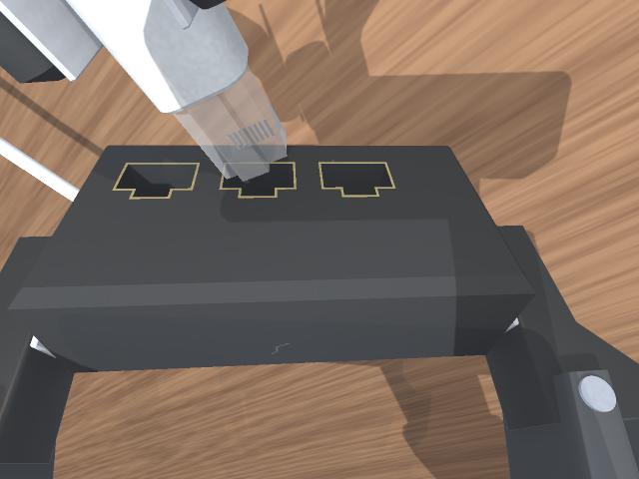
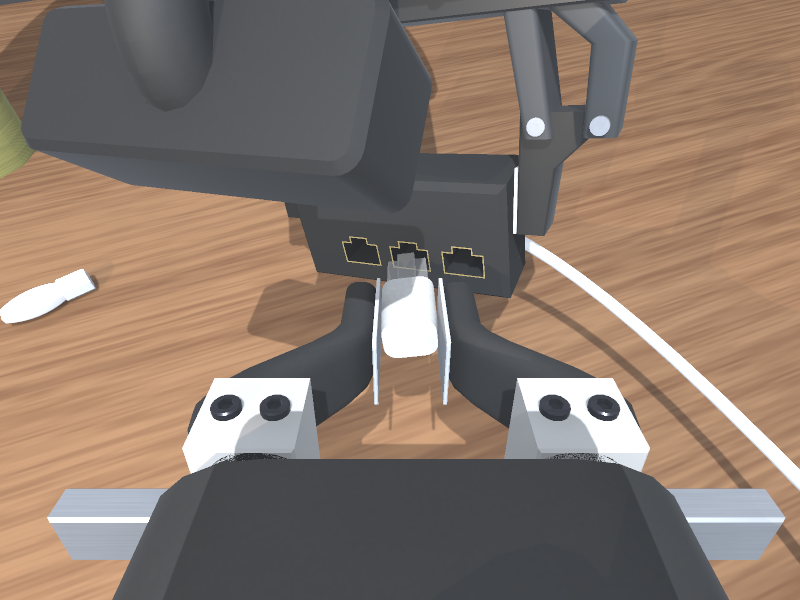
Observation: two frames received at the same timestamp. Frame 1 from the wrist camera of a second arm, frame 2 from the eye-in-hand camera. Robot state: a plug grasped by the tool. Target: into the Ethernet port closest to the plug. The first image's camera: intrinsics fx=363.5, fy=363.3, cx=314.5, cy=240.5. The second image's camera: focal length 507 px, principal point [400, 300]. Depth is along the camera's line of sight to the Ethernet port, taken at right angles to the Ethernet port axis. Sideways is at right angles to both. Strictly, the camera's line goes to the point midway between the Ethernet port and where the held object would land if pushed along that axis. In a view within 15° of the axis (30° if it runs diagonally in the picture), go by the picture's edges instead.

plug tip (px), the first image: [257, 156]
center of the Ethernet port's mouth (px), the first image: [259, 175]
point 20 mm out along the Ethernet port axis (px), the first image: [249, 56]
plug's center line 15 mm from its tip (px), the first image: [205, 81]
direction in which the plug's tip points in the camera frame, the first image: [0.38, 0.55, 0.74]
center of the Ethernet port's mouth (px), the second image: [410, 258]
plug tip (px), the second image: [407, 268]
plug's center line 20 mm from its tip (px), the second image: [408, 303]
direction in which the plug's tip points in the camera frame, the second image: [0.00, -0.53, 0.84]
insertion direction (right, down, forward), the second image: [0.41, -0.61, 0.68]
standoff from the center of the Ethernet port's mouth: 2.8 mm
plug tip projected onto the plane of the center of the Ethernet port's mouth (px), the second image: [411, 263]
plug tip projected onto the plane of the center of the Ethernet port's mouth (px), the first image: [258, 169]

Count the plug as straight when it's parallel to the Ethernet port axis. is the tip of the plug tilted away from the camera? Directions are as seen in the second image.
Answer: yes

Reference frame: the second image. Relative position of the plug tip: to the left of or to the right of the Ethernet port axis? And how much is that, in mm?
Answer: 1.2 mm right

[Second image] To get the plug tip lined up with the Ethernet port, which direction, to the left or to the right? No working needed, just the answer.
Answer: left

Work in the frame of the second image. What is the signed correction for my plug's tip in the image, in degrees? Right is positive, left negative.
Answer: 17°

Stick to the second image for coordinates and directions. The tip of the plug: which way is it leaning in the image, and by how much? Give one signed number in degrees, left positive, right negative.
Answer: 17°

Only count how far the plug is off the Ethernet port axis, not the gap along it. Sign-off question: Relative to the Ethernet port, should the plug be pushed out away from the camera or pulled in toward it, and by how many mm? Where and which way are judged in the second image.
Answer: In toward the camera, 1.3 mm

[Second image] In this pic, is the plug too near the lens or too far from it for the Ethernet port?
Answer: Too far

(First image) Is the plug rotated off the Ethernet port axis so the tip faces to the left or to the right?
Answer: right

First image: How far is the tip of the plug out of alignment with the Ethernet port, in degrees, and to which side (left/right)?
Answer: 25 degrees, right
